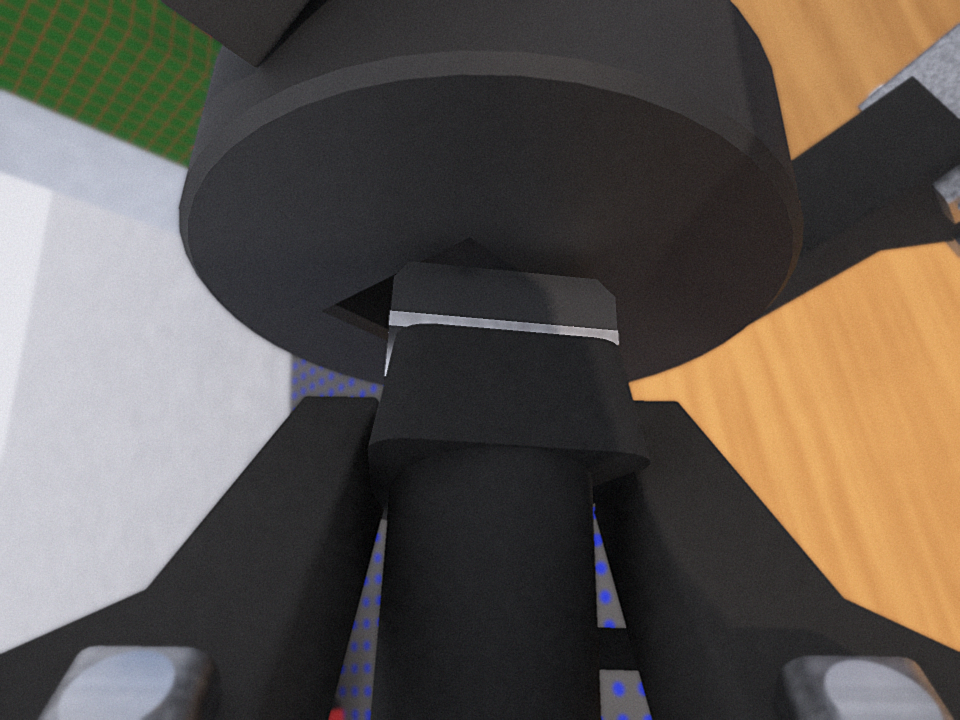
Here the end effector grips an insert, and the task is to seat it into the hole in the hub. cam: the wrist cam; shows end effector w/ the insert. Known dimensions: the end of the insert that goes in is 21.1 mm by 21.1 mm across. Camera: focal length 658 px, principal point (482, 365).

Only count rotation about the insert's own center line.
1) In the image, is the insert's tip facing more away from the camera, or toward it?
Away

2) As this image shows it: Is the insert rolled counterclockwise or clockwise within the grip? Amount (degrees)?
Clockwise, 7 degrees
